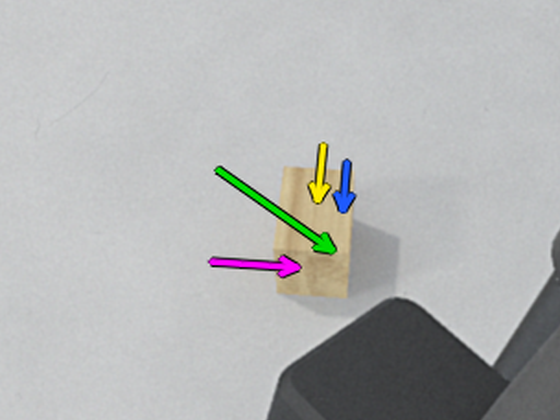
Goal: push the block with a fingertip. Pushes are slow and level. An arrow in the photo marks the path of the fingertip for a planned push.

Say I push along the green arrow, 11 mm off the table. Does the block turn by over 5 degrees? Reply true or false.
true
